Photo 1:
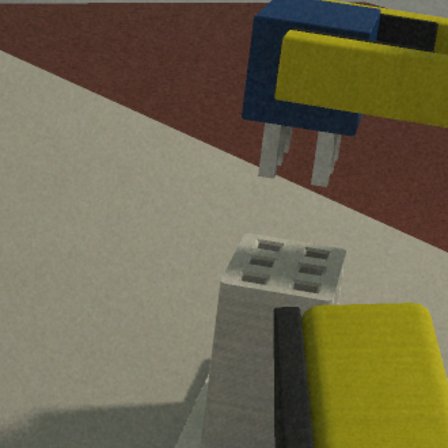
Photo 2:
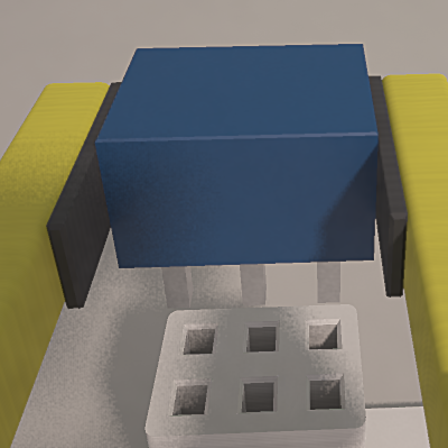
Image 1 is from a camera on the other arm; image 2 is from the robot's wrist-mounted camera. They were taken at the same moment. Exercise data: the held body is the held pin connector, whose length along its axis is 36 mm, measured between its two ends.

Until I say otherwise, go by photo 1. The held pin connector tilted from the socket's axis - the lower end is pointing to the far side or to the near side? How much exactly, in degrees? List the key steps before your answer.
If it were straight, the held pin connector would be seen about 75° from end-on
It's seen about 75° from end-on
Its back end leans 75 - 75 = 0°
=> 0 degrees
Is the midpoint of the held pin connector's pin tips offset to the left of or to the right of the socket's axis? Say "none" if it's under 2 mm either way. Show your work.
Lower end at [299, 166], socket at [286, 265]
Gap along the axis ≈ 24.2 mm
Pushed straight in, it lands at [286, 263]
Its miss has a component of 0.0 px right
Scale that way ≈ 4.22 px/mm
Offset = 0.0 / 4.22 = 0.0 mm
=> none
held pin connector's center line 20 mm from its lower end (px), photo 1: [311, 82]
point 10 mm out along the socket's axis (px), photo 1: [291, 225]
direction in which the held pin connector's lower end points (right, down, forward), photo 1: [-0.13, 0.95, 0.28]
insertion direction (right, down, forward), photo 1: [-0.13, 0.95, 0.28]
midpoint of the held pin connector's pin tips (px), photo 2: [257, 267]
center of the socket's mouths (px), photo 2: [259, 364]
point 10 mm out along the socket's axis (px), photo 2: [256, 326]
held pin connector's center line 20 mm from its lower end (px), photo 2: [250, 174]
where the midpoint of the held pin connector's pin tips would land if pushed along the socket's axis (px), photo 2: [264, 363]
